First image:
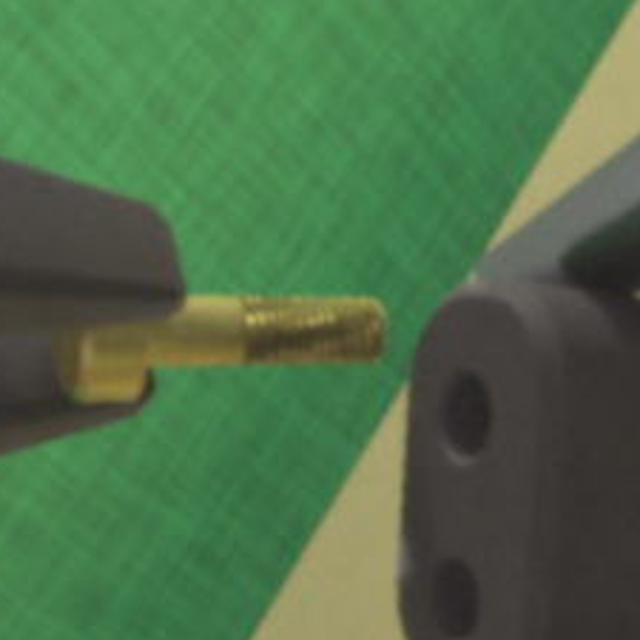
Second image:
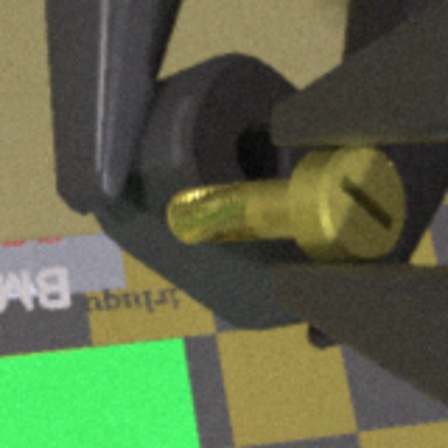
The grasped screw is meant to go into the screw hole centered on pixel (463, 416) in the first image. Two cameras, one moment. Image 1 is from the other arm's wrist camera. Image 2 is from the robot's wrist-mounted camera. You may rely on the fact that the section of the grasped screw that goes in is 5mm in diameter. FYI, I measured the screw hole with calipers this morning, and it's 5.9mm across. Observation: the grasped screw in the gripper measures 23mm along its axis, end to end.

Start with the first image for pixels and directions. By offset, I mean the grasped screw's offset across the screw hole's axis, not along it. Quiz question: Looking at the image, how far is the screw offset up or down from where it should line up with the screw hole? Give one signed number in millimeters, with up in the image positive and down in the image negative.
+6 mm
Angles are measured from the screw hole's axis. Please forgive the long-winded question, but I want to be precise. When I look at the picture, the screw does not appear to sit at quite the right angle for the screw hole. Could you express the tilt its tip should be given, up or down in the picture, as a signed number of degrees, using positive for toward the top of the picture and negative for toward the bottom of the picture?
-5°
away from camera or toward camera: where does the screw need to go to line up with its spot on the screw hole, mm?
toward camera, 11 mm
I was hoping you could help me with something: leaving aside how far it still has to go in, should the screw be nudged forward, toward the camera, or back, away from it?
forward
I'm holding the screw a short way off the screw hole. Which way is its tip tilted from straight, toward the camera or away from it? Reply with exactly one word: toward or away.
toward
